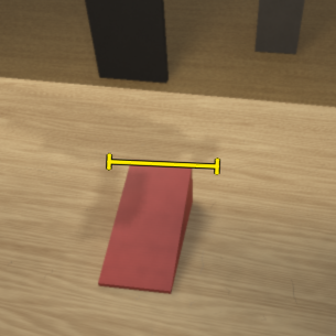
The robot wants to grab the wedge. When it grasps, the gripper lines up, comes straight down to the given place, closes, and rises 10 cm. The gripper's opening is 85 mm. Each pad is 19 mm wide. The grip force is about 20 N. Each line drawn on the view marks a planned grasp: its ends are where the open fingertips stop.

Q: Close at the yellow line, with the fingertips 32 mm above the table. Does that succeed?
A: Yes
